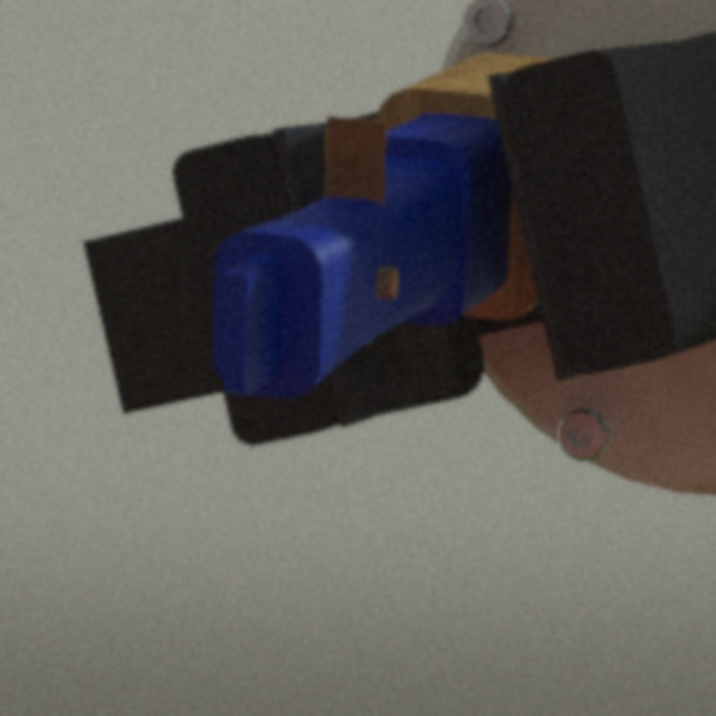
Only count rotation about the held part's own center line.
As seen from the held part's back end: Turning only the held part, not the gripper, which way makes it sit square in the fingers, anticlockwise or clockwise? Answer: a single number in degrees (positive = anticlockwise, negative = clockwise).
-18
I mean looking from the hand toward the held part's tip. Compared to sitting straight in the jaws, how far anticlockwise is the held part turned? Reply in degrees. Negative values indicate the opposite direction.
18
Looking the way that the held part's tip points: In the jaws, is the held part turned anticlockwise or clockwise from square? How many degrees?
18° anticlockwise
